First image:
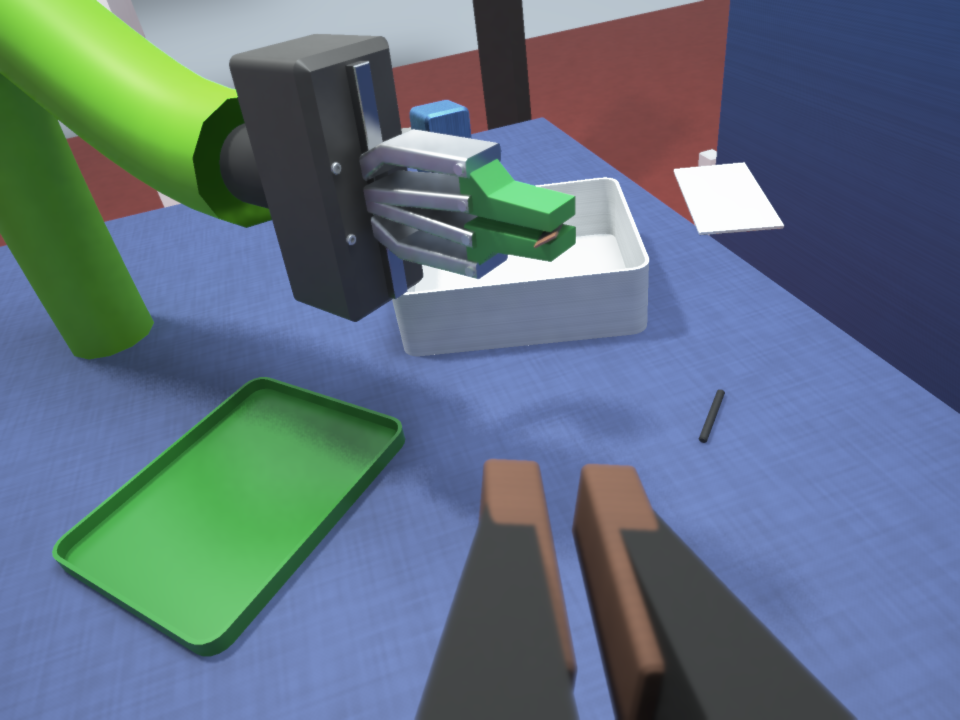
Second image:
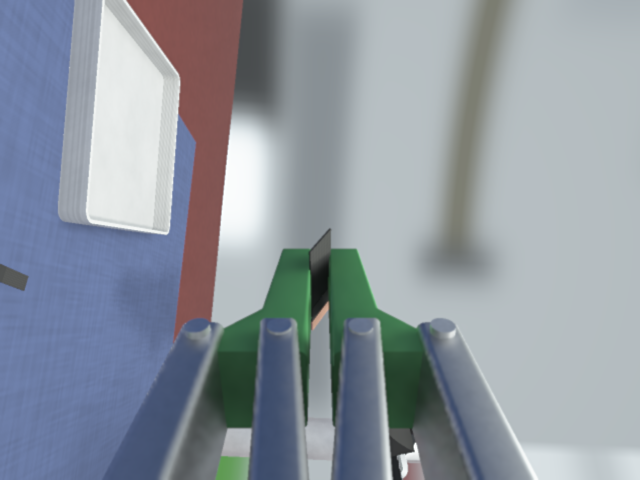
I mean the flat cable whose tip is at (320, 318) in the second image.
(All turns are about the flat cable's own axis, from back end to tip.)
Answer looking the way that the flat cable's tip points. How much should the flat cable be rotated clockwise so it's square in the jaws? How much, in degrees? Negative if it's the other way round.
-31

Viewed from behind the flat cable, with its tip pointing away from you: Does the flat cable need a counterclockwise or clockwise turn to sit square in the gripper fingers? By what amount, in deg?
31° counterclockwise

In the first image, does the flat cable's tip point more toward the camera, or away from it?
Toward

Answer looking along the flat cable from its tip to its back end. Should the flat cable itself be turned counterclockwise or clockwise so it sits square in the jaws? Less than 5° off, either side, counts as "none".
Clockwise
